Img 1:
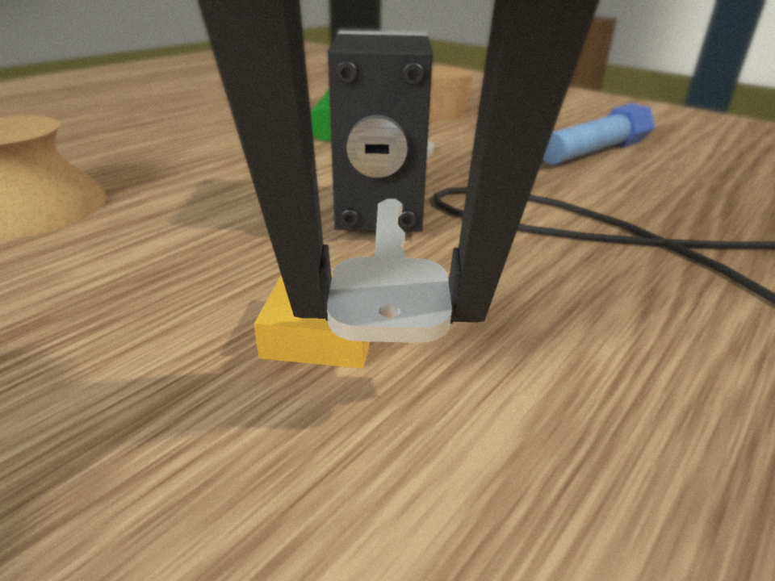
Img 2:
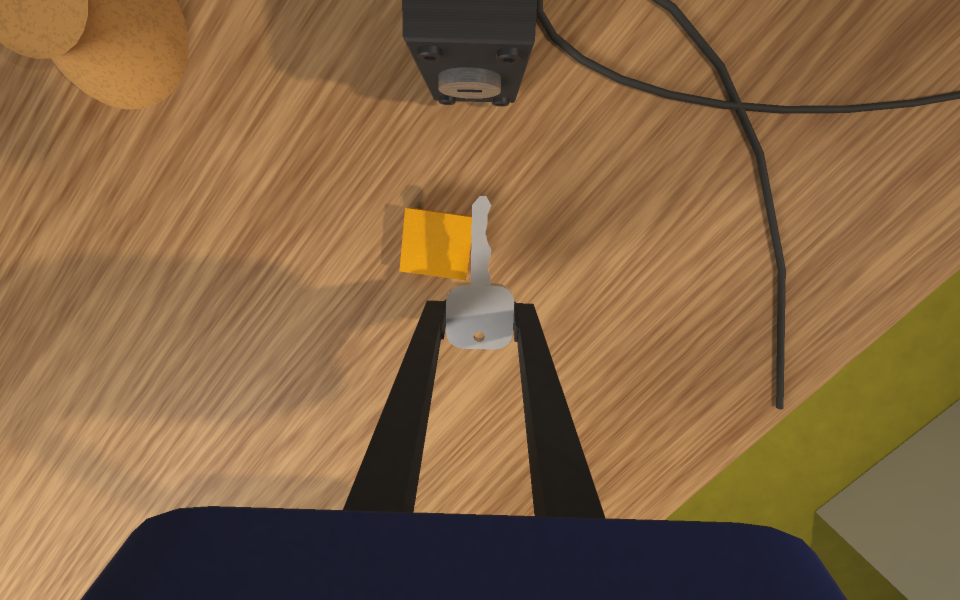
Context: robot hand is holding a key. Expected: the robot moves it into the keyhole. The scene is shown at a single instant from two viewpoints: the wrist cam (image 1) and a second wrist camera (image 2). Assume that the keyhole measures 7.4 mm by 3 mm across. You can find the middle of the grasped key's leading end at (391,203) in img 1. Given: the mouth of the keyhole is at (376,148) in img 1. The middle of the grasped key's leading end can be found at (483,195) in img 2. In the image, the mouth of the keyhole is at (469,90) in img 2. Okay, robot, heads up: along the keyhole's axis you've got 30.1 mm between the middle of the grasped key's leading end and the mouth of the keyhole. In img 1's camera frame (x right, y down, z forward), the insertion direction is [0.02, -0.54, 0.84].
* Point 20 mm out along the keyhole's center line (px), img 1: (374,172)
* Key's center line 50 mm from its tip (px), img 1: (389,322)
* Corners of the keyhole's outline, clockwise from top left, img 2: (456,89), (482,89), (482,92), (457,91)
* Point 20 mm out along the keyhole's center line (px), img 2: (468,161)
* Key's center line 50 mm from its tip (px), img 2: (479,337)
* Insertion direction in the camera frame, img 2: [0.03, -0.97, -0.24]
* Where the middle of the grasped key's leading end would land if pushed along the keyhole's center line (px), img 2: (485,95)
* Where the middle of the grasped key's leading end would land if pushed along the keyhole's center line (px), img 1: (392,163)

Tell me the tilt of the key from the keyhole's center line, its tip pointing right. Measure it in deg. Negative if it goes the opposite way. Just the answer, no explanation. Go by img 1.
-0.2

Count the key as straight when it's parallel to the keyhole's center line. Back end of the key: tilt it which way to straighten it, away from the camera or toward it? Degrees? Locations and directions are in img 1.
Toward the camera, 2.4°

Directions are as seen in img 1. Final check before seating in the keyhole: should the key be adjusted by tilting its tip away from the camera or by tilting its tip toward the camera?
It should be adjusted by tilting its tip 2.4° away from the camera.

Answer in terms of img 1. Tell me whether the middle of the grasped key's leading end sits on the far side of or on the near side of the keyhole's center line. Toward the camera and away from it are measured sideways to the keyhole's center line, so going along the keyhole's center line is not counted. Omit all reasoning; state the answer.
Far side

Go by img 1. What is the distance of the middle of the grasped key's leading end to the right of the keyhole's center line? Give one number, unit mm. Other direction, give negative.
5.1
